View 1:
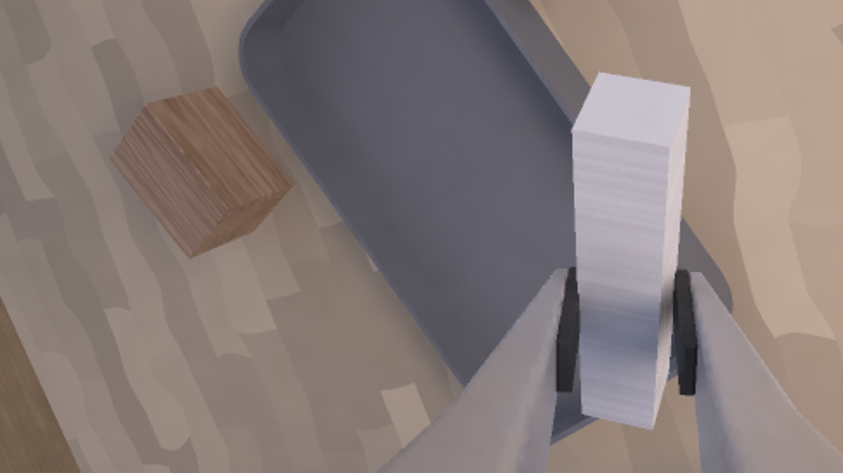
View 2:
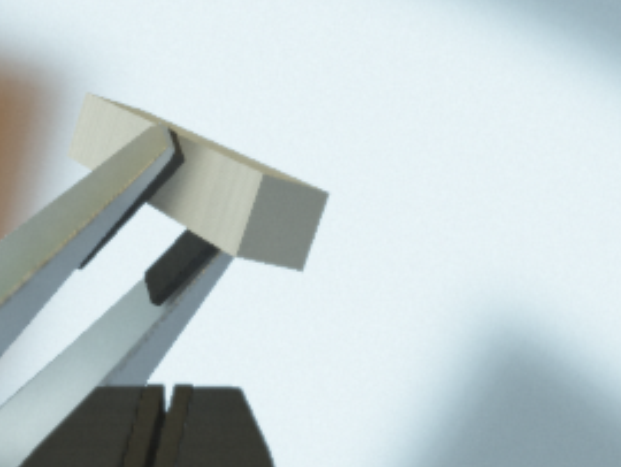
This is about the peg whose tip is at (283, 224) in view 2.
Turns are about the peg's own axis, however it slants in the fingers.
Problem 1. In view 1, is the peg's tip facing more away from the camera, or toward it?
Away

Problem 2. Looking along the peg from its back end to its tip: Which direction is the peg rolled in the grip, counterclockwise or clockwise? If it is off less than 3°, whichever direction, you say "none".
Clockwise

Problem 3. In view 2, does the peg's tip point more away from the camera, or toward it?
Toward

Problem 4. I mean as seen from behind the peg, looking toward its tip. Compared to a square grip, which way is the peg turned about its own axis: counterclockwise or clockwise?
Clockwise

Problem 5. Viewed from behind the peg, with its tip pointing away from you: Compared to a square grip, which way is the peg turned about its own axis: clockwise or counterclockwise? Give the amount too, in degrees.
Clockwise, 13°
